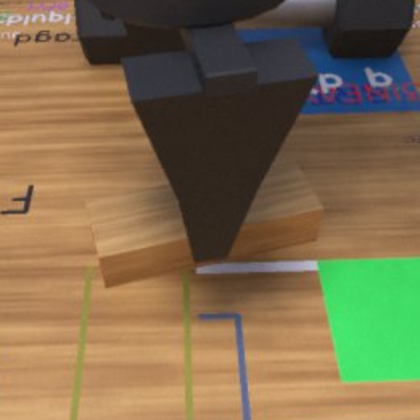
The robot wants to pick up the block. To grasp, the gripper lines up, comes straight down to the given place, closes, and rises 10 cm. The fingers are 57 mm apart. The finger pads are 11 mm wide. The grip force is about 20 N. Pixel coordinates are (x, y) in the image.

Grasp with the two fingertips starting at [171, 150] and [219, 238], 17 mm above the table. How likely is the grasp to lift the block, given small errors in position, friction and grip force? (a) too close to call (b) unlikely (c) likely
a
